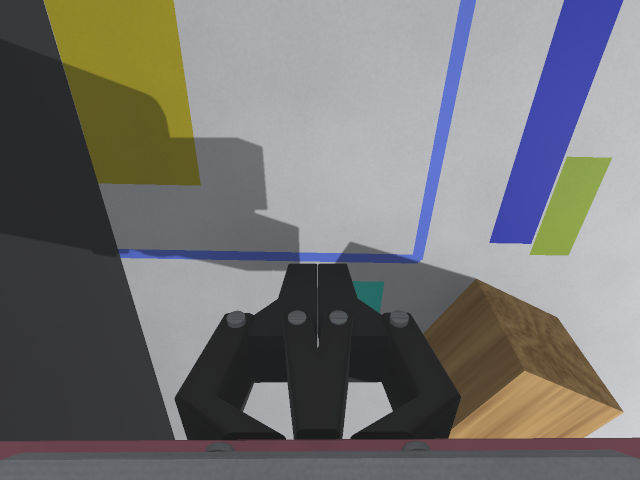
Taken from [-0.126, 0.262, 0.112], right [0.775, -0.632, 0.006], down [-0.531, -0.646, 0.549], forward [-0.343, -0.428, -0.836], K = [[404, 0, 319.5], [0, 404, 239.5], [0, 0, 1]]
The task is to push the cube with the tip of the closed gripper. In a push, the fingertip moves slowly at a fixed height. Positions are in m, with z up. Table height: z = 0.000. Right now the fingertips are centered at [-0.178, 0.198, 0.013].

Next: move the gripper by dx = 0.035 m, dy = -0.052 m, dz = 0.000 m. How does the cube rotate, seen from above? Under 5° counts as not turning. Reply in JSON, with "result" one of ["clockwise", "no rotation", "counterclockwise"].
{"result": "clockwise"}

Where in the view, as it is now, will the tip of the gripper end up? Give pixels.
[493, 324]

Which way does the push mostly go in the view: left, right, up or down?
right

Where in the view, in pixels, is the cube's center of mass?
[501, 374]

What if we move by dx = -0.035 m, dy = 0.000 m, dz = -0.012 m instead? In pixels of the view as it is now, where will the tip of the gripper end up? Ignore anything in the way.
[244, 311]
